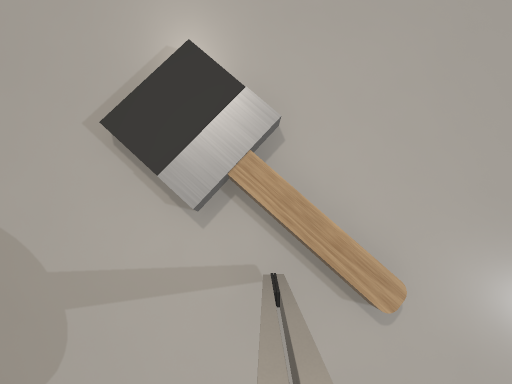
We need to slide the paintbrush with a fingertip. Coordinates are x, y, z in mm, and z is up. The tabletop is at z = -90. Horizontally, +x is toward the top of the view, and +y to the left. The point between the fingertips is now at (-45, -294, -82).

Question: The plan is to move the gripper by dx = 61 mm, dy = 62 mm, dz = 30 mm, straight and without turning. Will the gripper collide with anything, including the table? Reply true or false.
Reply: false

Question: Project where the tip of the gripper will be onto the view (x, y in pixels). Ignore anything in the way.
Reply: (134, 144)
